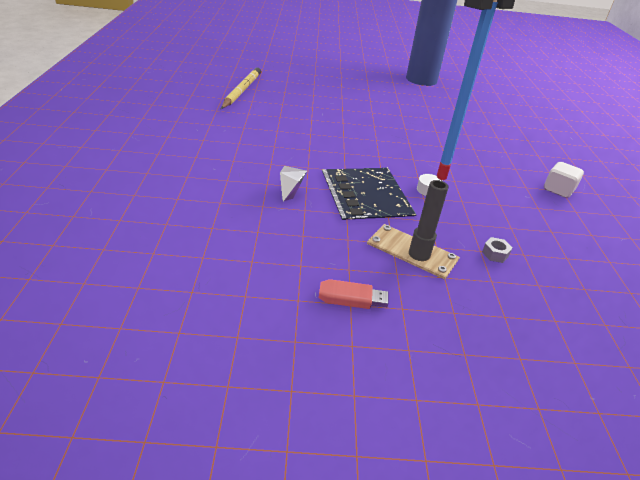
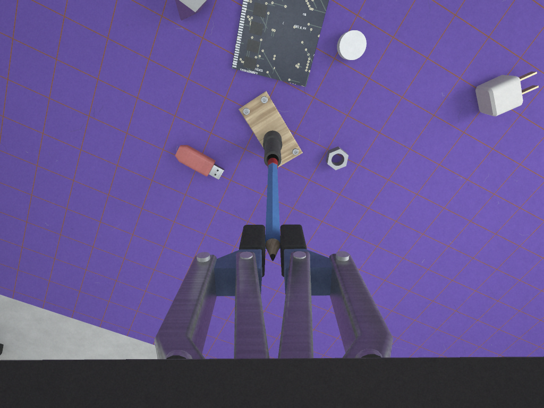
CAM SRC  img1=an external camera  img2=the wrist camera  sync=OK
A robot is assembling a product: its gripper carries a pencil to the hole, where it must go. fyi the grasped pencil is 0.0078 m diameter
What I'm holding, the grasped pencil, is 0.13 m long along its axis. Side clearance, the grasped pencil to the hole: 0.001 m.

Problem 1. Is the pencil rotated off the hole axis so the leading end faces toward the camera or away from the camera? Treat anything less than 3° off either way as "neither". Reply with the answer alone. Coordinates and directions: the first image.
neither
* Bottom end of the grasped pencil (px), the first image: [441, 178]
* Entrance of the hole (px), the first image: [439, 184]
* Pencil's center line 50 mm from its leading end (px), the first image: [459, 113]
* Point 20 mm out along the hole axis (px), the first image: [446, 160]
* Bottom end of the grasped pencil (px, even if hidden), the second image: [272, 162]
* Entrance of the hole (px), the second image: [272, 159]
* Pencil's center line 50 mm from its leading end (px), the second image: [272, 186]
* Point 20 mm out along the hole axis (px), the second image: [272, 168]
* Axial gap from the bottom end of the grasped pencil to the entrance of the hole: 5.5 mm
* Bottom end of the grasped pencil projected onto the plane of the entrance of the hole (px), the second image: [272, 160]
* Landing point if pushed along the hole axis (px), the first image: [439, 184]
